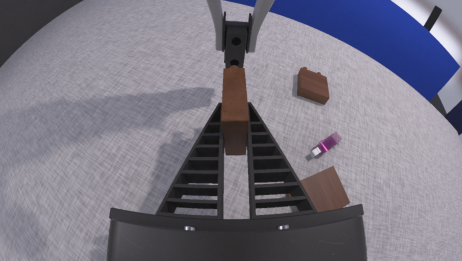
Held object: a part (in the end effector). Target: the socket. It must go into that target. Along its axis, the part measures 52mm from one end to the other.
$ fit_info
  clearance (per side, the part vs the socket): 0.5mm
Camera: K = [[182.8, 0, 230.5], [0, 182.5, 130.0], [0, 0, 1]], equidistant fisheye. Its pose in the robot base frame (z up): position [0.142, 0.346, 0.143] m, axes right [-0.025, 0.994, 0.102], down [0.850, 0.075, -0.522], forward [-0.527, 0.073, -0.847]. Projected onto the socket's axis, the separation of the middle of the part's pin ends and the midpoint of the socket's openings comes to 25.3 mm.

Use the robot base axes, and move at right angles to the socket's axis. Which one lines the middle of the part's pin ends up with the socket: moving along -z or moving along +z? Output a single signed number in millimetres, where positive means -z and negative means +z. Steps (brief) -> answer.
Move right ≈ 1.1 mm, along [-0.01, 0.99, 0.12]
Move to the far side ≈ -7.8 mm, along [0.03, 0.12, -0.99]
z: 1.1 × 0.12 + -7.8 × -0.99 = 7.9 mm
So: -7.9

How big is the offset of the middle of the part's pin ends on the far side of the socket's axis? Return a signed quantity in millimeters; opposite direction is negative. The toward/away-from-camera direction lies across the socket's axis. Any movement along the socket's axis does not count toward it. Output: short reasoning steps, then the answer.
Leading end at (234, 80), socket at (235, 53)
Gap along the axis ≈ 25.3 mm
Pushed straight in, it lands at (234, 60)
Its miss has a component of 7.6 px to the far side
Scale that way ≈ 0.98 px/mm
Offset = 7.6 / 0.98 = 7.8 mm
So: 7.8

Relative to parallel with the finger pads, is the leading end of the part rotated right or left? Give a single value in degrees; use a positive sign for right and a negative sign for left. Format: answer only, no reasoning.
0

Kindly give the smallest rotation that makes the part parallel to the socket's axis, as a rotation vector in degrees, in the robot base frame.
[0, 0, -1]

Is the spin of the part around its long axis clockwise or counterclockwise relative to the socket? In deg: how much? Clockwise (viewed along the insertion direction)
5 degrees counterclockwise

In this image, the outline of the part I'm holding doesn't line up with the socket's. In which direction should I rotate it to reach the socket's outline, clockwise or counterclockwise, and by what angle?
Clockwise, 5°.

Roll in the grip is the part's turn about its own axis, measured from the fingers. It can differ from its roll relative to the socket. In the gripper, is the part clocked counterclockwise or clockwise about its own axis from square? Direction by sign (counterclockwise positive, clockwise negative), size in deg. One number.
0
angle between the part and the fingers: 0 degrees
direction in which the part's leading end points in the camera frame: [0.00, -0.83, 0.56]
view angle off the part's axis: 40 degrees
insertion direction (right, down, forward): [0.01, -0.83, 0.55]
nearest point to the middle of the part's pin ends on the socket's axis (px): (235, 71)
